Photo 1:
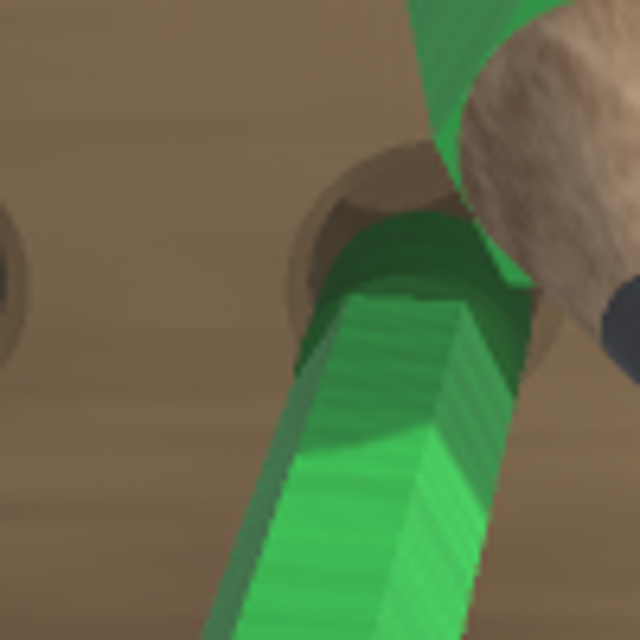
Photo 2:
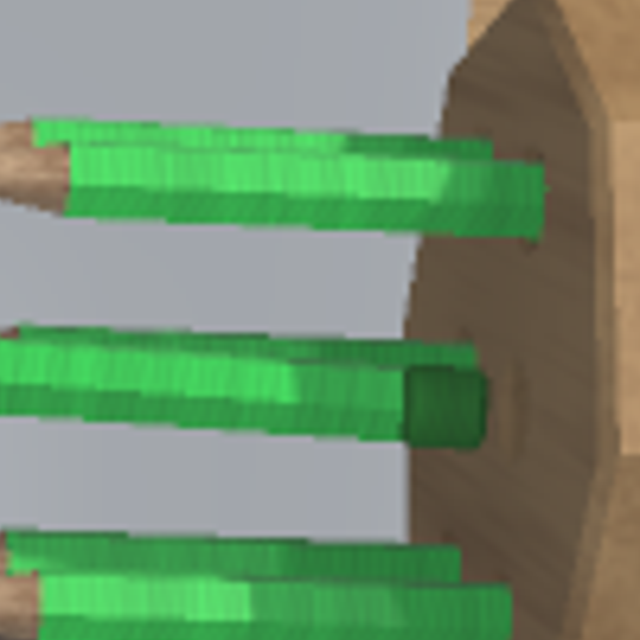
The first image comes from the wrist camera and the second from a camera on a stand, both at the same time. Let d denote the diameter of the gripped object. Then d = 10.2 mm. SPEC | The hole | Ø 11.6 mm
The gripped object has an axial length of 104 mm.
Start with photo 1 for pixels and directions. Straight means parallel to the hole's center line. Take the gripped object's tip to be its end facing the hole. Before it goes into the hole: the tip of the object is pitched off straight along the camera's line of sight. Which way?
Away from the lens

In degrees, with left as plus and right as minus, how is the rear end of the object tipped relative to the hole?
+9.7°

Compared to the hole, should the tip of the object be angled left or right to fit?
Left.
